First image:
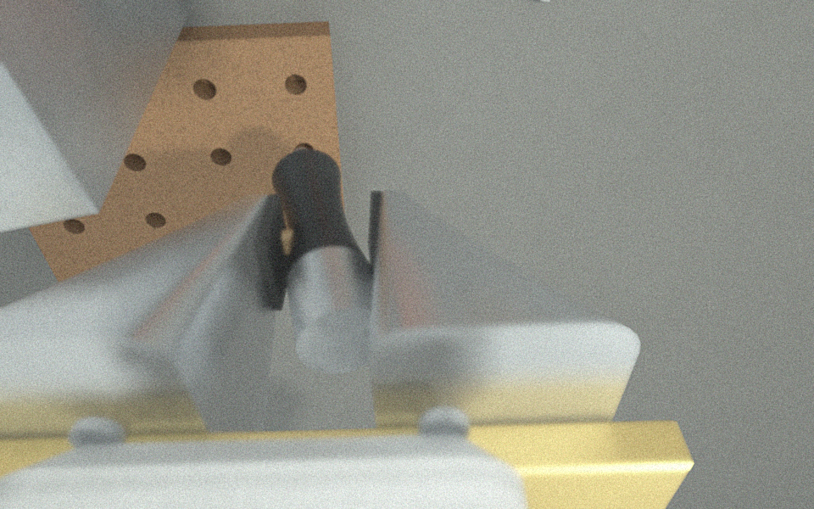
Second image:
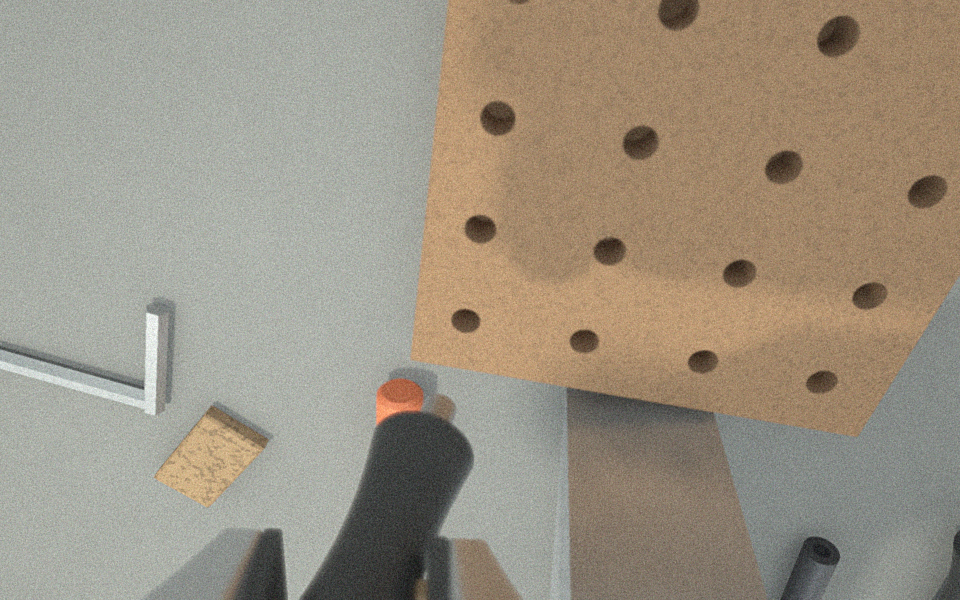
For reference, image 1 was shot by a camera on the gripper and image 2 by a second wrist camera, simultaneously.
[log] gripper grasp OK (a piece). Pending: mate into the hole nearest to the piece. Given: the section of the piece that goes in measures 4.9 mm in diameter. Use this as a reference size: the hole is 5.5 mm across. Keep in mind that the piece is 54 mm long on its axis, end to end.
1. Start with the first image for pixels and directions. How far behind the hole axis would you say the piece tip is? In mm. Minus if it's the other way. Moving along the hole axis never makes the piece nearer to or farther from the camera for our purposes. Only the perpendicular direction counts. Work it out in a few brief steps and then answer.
The first image: tip at (301, 156), hole at (295, 84)
The second image: tip at (440, 406), hole at (465, 321)
Let g be the gap along the axis, d the offset away from the first image's camera, and s the offset to the right in the first image
s ≈ 1.5 mm
In the first image it looks 14.9 mm out along the axis: 0.41 g + 0.91 d - 0.01 s = 14.9
In the second image it looks 12.9 mm out along the axis: 0.58 g - 0.81 d - 0.07 s = 12.9
Solving: g = 27.8 mm, d = 3.9 mm
So: 3.9
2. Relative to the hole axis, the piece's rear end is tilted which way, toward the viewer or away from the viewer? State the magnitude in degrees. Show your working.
If it were straight, the piece would be seen about 31° from end-on
It's seen about 31° from end-on
Its rear end leans 31 - 31 = 0°
So: 0°
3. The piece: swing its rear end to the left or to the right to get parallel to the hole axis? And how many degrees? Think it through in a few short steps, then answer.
Tip at (301, 156)
50 mm back along its center line: (340, 323)
If it were straight, that would be at (301, 329)
The difference has a component of 38.6 px to the right
At about 6.66 px/mm, that's 38.6 / 6.66 = 5.8 mm
Its rear end leans asin(5.8 / 50) = 7° that way, so its tip points to the left
So: 7° left
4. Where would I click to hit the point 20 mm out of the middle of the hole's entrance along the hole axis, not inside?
(295, 123)
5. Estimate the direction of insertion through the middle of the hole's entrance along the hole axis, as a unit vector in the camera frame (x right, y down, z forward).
[-0.14, -0.65, 0.75]
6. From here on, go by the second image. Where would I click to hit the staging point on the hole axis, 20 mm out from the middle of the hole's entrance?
(451, 392)
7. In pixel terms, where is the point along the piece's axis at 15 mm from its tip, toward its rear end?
(409, 483)
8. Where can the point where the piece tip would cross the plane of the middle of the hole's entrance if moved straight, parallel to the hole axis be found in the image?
(463, 302)
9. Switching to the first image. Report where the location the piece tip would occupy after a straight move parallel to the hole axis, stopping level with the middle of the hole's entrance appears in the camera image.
(301, 99)
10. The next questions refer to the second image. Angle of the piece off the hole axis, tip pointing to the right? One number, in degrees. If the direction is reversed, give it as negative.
7
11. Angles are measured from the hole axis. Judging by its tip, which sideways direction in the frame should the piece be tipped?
Left
